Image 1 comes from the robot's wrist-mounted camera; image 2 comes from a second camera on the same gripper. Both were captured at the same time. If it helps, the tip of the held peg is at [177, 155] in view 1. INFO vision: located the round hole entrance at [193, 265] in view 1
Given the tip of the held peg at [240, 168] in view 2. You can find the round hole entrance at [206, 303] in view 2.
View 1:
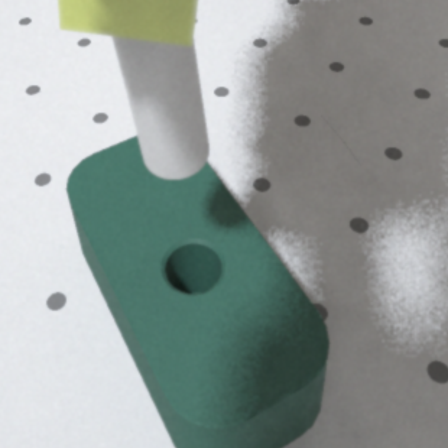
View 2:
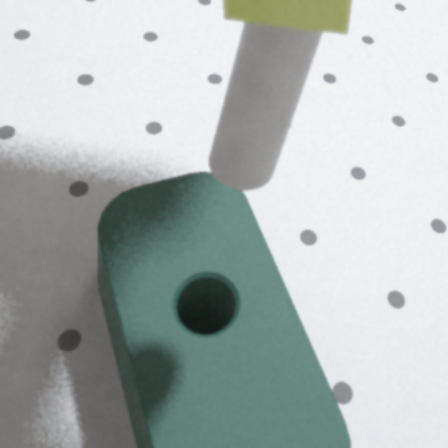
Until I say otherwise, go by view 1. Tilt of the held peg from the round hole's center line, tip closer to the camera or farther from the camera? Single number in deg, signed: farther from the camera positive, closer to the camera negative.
6

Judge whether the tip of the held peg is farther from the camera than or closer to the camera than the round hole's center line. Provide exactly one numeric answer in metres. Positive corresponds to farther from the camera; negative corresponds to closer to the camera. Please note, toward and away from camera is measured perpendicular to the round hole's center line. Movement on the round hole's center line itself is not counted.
-0.005

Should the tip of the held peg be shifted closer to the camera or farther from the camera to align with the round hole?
Farther

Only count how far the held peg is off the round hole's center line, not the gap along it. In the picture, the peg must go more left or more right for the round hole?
More right

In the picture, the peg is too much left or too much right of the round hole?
Too much left

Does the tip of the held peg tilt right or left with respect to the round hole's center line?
Right

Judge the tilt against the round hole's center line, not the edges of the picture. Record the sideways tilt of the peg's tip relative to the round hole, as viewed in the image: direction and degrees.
Right, 3°
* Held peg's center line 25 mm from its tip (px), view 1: [159, 67]
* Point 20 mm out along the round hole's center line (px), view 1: [188, 213]
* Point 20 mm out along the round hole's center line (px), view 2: [217, 259]
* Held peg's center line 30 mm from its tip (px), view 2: [276, 49]
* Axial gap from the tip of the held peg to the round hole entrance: 0.045 m
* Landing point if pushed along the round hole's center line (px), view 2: [213, 282]
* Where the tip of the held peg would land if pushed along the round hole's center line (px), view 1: [190, 285]
